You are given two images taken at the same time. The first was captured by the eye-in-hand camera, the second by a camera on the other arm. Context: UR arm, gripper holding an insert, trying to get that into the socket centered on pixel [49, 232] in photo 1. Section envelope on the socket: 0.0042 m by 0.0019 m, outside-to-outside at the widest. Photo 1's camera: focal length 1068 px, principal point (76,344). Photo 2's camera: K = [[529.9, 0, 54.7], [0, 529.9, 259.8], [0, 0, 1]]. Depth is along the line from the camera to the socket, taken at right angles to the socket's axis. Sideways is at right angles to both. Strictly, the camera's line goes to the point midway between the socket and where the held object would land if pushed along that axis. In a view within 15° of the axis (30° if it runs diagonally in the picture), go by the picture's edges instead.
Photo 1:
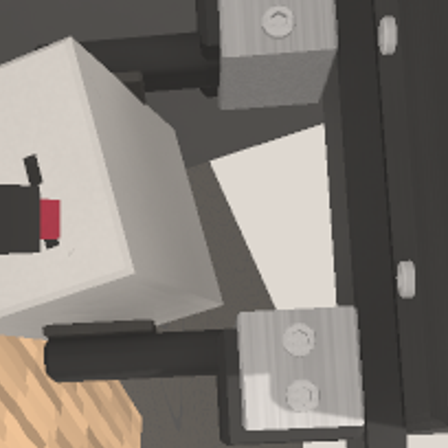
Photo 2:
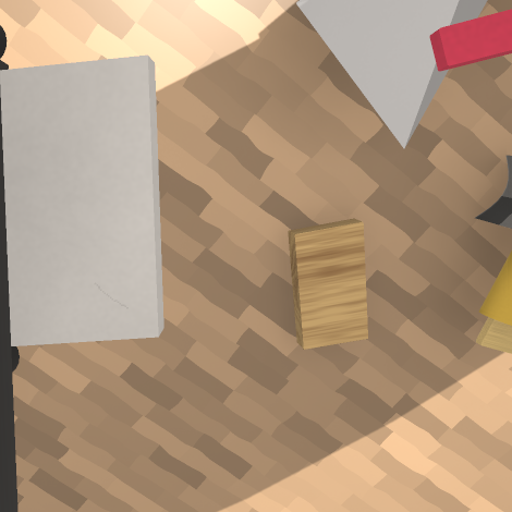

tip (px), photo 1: (53,219)
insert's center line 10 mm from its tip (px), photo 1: (19,219)
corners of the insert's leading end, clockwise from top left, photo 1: (45,200), (60,199), (61,238), (45,238)
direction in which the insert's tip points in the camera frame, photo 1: [0.30, -0.11, 0.95]
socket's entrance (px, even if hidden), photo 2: (148,130)
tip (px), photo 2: (438,50)
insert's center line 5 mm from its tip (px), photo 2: (489,37)
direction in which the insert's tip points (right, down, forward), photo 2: [-0.97, 0.23, 0.12]
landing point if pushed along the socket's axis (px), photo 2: (157,78)
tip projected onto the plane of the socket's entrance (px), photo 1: (133,252)
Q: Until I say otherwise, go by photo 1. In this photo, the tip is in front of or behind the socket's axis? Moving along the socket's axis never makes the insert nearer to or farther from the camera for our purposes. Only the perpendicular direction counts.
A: in front
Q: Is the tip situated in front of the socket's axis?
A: yes
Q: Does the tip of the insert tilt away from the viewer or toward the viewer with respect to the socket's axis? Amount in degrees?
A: 6° away
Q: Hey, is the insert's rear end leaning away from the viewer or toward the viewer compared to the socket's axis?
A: toward
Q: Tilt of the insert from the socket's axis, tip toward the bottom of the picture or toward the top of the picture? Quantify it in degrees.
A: 7° up
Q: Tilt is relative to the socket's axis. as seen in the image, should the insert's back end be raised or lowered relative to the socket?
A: it should be raised.
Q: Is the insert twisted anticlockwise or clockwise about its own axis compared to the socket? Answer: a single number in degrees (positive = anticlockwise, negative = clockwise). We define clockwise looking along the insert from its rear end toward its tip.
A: -18
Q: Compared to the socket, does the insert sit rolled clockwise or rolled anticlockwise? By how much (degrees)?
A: 18° clockwise
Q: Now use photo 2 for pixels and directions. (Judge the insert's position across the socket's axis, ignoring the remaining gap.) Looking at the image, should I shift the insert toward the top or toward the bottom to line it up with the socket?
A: Shift it toward the bottom of the image.
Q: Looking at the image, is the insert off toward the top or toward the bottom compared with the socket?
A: It's off toward the top of the image.
